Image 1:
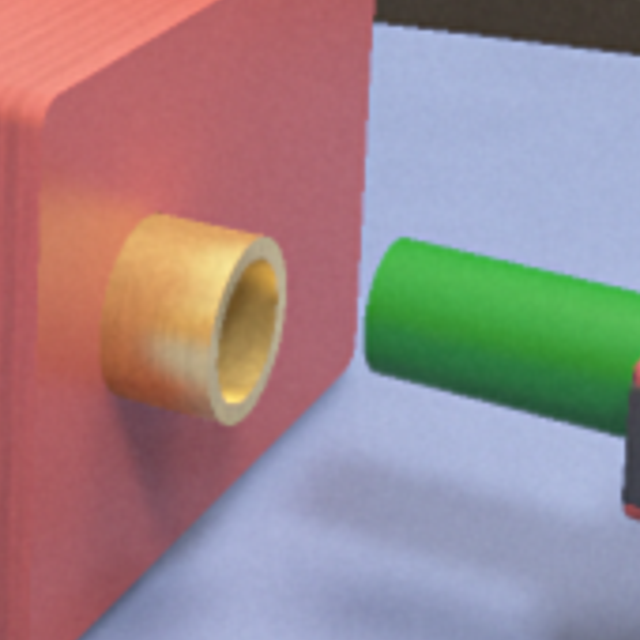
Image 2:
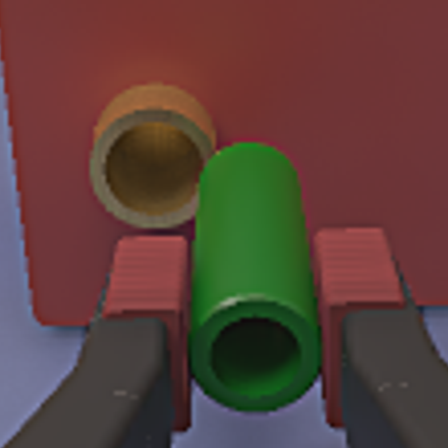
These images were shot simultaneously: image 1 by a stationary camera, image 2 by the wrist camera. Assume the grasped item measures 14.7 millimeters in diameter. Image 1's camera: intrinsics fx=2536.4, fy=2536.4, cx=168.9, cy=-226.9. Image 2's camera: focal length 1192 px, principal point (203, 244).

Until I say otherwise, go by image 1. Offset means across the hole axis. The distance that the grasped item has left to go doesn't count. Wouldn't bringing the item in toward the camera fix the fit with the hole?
Yes
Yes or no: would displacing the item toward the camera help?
Yes
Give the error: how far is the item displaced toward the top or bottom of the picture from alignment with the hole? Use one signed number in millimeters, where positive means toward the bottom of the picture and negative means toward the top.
-5.8 mm
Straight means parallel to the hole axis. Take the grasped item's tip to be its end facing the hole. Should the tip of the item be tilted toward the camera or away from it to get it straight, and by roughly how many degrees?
Toward the camera, 2.1°
